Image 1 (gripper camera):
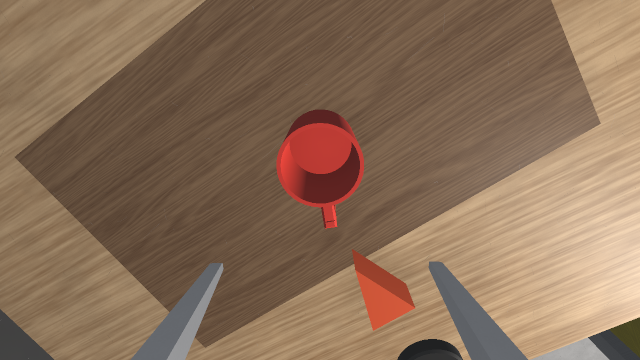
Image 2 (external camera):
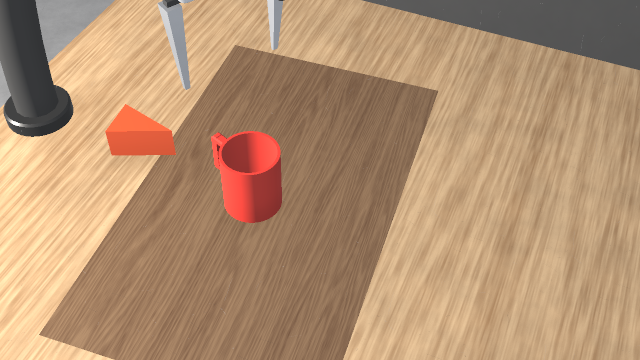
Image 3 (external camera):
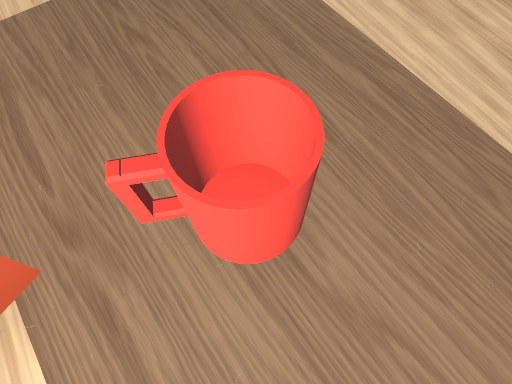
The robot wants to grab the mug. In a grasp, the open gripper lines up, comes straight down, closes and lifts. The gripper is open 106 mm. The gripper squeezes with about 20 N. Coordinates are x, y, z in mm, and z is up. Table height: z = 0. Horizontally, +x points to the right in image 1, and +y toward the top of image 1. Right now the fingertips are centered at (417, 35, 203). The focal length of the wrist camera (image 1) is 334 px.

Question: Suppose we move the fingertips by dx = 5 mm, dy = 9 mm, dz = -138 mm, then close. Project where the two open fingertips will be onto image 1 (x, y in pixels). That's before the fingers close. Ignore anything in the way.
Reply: (271, 169) and (389, 168)

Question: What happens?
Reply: It's held firmly, and lifts cleanly.

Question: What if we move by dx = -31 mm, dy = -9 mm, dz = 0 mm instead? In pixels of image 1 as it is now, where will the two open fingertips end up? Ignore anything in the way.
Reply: (165, 280) and (367, 278)

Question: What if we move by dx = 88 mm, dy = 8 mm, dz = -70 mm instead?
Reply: (373, 200) and (525, 198)
